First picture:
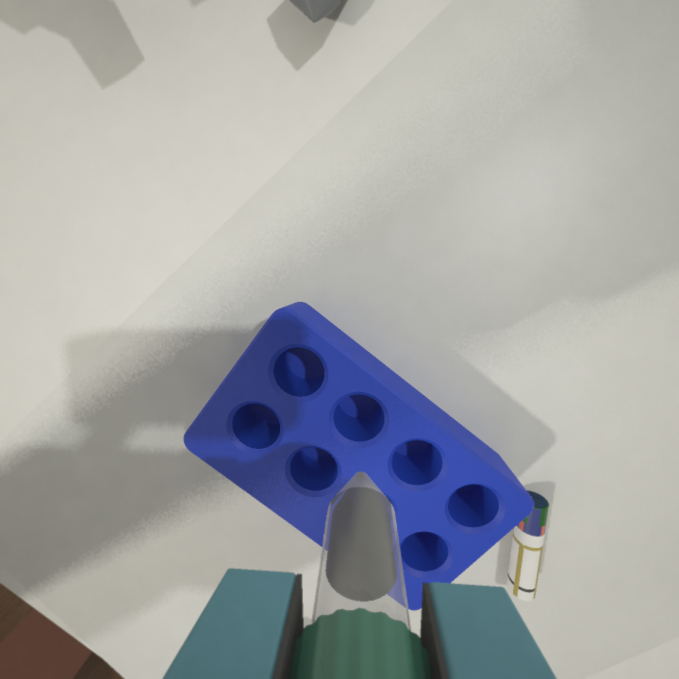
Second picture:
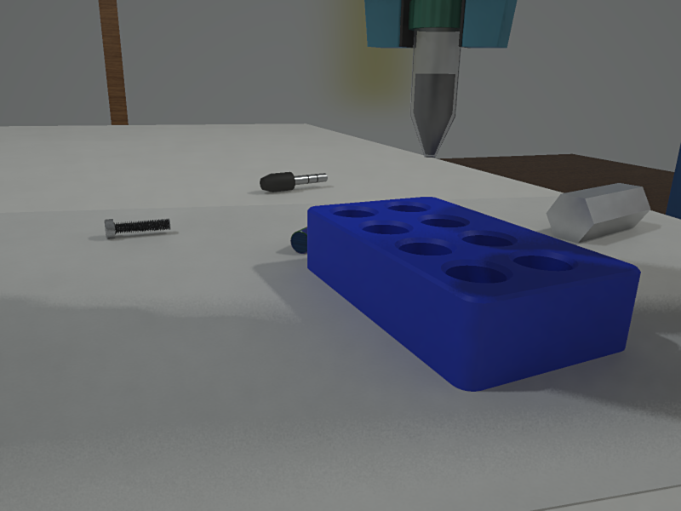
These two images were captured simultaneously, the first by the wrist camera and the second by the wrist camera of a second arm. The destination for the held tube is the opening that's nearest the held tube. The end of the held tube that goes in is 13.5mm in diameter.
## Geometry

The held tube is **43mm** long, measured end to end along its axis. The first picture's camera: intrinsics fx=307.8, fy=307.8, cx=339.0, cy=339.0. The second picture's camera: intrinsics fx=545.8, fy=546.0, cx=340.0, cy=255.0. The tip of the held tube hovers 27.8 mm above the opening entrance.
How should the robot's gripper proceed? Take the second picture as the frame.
Move the held tube 1.2 mm towards the camera. Then push it straight in.
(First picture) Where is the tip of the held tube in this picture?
(361, 477)
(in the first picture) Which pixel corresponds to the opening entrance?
(358, 420)
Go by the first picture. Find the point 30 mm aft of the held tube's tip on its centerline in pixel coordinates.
(360, 613)
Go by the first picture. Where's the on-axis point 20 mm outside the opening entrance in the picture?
(357, 455)
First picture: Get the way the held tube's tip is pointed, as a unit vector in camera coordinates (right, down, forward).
[0.07, -0.20, 0.98]
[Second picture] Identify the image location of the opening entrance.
(425, 246)
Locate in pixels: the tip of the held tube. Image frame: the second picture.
(429, 156)
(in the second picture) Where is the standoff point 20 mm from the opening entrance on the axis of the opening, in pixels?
(430, 183)
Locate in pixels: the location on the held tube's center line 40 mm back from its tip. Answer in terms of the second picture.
(439, 13)
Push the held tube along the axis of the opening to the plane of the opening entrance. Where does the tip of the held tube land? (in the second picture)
(423, 244)
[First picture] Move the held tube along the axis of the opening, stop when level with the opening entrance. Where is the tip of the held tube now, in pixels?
(361, 423)
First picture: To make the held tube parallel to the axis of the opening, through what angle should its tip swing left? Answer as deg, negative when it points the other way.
0
